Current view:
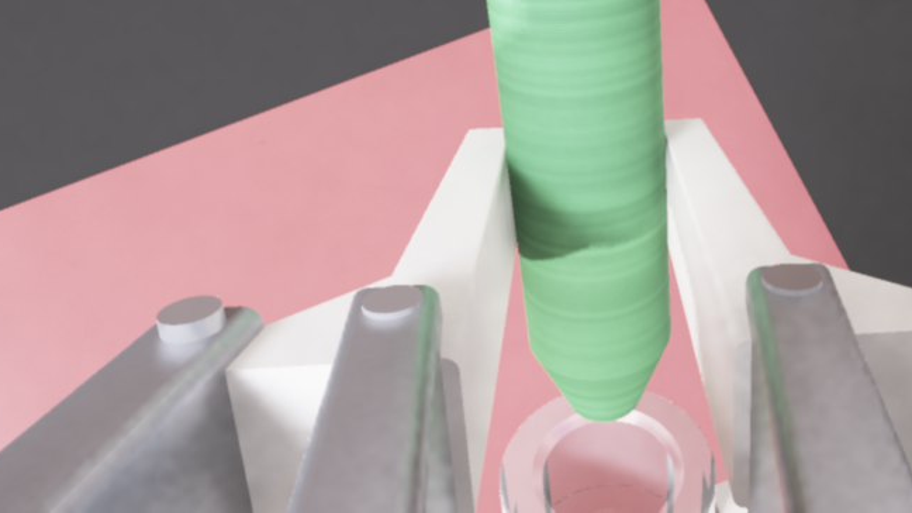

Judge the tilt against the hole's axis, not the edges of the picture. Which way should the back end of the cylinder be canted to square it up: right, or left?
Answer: It should be canted right.
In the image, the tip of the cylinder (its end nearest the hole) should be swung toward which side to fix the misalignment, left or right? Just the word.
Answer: left
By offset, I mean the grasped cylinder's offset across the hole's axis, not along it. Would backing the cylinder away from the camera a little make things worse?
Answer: Yes
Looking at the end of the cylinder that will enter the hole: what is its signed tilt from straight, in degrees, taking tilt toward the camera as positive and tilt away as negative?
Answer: 5.9°
